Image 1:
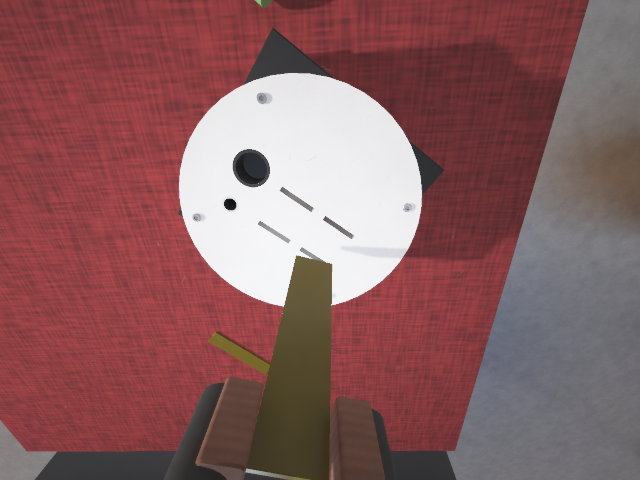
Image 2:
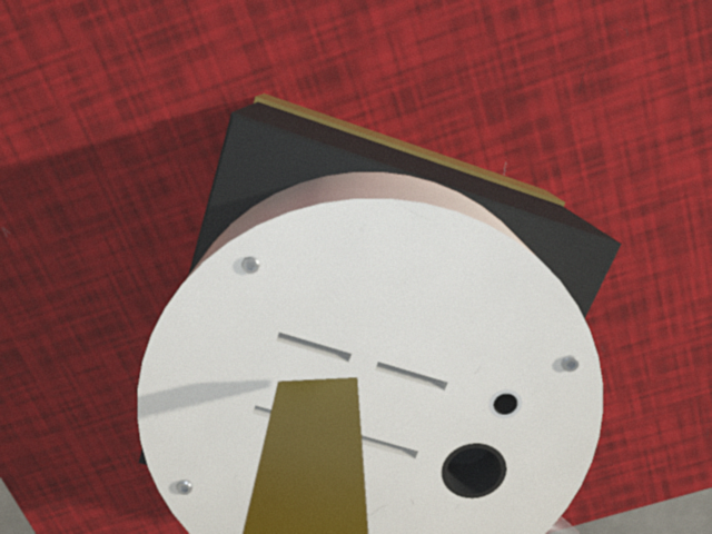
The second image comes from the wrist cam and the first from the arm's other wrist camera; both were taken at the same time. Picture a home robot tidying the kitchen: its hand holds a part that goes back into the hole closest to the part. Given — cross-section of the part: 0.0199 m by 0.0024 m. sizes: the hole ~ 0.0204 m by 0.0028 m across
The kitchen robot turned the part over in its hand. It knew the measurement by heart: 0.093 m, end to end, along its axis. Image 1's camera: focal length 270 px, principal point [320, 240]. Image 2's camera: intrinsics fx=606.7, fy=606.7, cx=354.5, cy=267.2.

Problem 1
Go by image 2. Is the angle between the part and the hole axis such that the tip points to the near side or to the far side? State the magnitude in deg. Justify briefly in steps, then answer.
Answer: Tip at [318, 382]
50 mm back along its center line: [308, 507]
If it were straight, that would be at [305, 526]
The difference has a component of 18.6 px to the near side
At about 4.8 px/mm, that's 18.6 / 4.8 = 3.9 mm
Its tail end leans asin(3.9 / 50) = 4° that way, so its tip points to the far side
So: 4° to the far side
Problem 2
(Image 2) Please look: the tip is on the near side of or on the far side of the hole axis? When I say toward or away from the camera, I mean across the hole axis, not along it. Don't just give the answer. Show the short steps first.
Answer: Image 2: tip at [318, 382], hole at [314, 347]
Image 1: tip at [313, 261], hole at [315, 257]
Let g be the gap along the axis, d the offset away from image 2's camera, and s the offset to the right in image 2
s ≈ 1.9 mm
In image 2 it looks 8.7 mm out along the axis: 0.44 g + 0.9 d - 0.01 s = 8.7
In image 1 it looks 1.8 mm out along the axis: 0.48 g - 0.83 d - 0.28 s = 1.8
Solving: g = 11.7 mm, d = 4.0 mm
So: far side
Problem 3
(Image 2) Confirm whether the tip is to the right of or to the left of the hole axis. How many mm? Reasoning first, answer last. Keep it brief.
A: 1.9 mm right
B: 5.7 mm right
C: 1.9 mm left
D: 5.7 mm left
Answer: Tip at [318, 382], hole at [314, 347]
Gap along the axis ≈ 11.8 mm
Pushed straight in, it lands at [320, 361]
Its miss has a component of 7.1 px right
Scale that way ≈ 3.75 px/mm
Offset = 7.1 / 3.75 = 1.9 mm
So: A
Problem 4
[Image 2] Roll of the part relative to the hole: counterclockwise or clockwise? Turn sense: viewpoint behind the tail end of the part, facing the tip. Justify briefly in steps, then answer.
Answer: Across its tip, its midline runs from [278, 384] to [357, 380]
Matched to the hole, that would run from [279, 371] to [355, 394]
So it's rolled about 21° counterclockwise
So: counterclockwise
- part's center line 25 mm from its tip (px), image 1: [310, 291]
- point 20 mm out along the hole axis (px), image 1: [313, 276]
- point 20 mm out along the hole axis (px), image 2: [310, 384]
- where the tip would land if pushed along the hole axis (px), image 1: [314, 251]
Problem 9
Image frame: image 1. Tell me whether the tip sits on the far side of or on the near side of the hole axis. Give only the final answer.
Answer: near side
